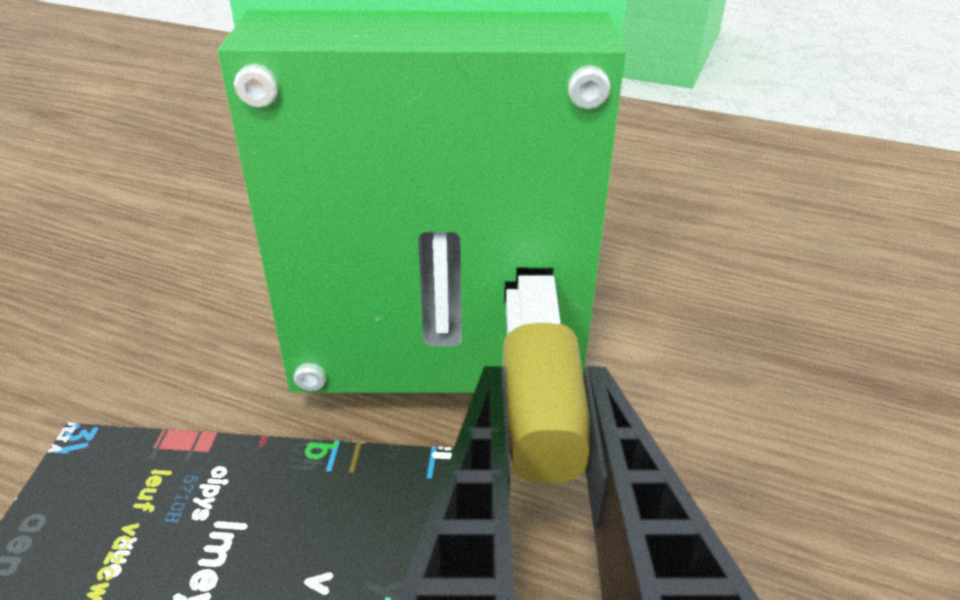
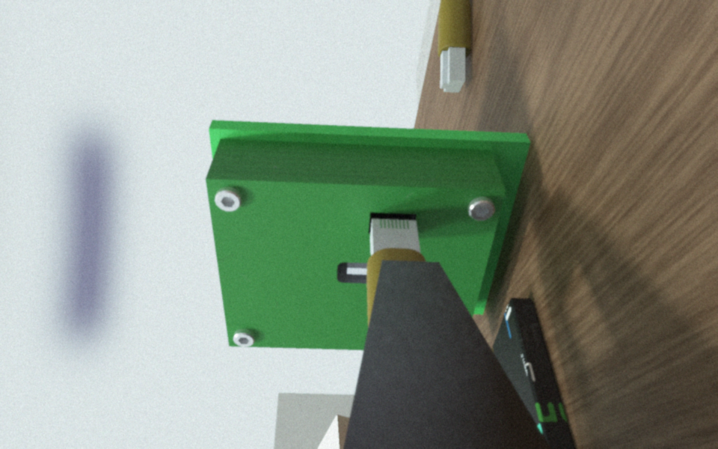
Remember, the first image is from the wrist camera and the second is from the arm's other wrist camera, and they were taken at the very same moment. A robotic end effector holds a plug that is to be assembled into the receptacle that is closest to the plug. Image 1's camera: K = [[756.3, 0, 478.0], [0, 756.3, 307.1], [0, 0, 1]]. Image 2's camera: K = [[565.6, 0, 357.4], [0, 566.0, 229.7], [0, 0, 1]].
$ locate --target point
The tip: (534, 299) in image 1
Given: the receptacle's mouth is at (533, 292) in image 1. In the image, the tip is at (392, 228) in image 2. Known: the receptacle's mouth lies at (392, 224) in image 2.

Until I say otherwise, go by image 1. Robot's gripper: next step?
It's lined up and straight, so slide it straight in.

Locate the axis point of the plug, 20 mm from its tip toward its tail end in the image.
(541, 369)

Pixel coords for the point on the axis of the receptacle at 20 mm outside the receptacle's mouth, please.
(540, 360)

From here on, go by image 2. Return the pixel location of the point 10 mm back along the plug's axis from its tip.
(394, 253)

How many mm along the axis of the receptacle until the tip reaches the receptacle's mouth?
2.2 mm

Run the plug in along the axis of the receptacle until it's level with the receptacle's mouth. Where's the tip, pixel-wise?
(392, 223)

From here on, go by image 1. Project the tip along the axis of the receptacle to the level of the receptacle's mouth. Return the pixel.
(533, 292)
